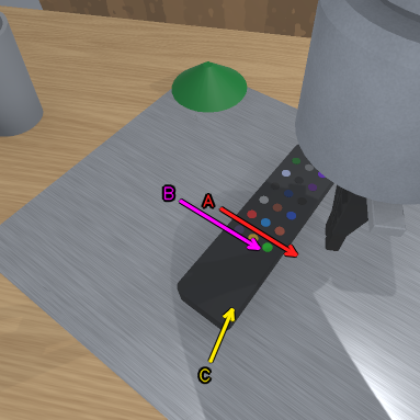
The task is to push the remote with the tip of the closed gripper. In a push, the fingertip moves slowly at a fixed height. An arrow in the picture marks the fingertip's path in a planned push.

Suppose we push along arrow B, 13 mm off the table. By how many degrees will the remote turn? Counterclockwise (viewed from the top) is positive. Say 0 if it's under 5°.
22
